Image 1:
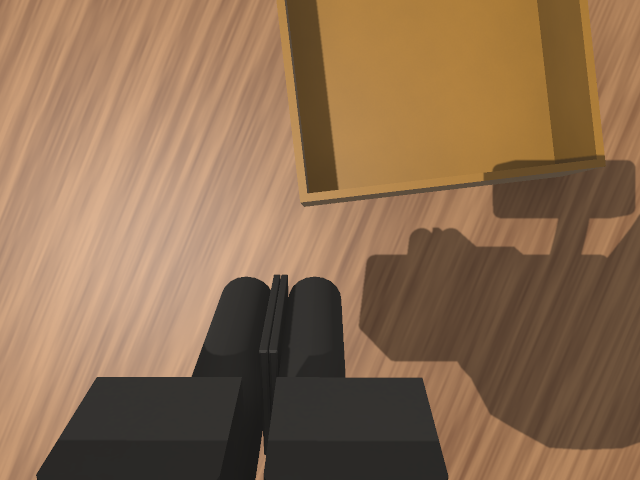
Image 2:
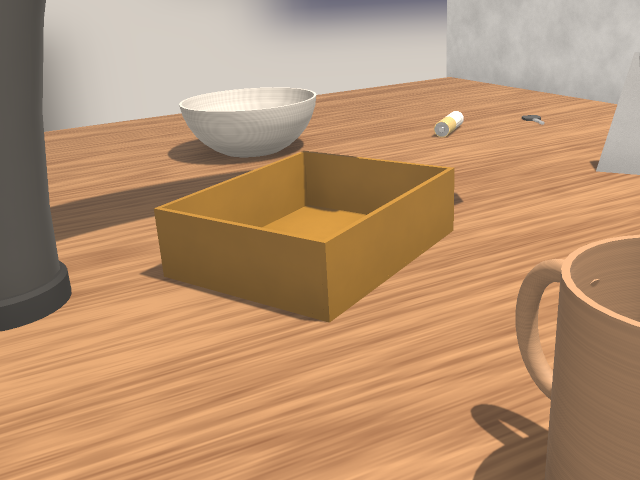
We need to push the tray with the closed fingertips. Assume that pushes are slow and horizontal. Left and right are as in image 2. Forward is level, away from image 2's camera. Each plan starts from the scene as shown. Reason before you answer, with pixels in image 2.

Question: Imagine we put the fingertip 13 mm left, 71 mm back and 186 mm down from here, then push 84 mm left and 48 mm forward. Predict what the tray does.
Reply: Center of mass: (314, 230)
Path: (475, 226) to (361, 212)
Looking along the push, its line passes 51 mm right of the center of mass.
Pushing on the right turns it counterclockwise.
Answer: It slides, and turns counterclockwise by about 30° (seen from above).

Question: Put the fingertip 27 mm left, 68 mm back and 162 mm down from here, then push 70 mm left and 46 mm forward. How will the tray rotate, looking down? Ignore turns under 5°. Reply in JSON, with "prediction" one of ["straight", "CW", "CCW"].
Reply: Center of mass: (314, 230)
Path: (455, 195) to (359, 183)
Looking along the push, its line passes 52 mm right of the center of mass.
Pushing on the right turns it counterclockwise.
Answer: {"prediction": "CCW"}
